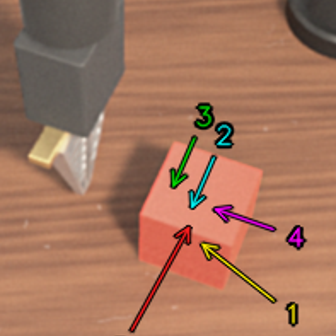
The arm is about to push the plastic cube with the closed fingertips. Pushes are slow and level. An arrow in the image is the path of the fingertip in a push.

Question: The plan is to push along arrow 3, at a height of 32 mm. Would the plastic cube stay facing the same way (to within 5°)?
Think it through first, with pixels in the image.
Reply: The push goes from [194, 137] to [173, 185].
In the image, it goes mostly down.
The center of mass is at [198, 216]. Projected to the push's height, it's at [199, 212].
The push's line passes left of the center of mass.
Pushing down, left of the center of mass, turns it counterclockwise.
Answer: No
